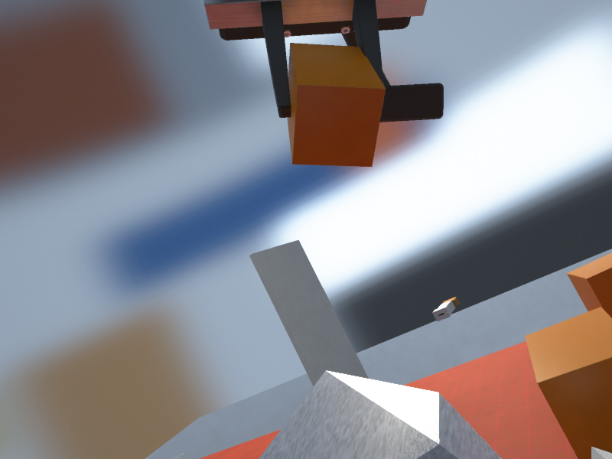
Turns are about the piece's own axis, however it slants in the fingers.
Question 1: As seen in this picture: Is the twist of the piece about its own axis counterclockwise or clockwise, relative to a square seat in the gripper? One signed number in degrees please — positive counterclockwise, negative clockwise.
-7
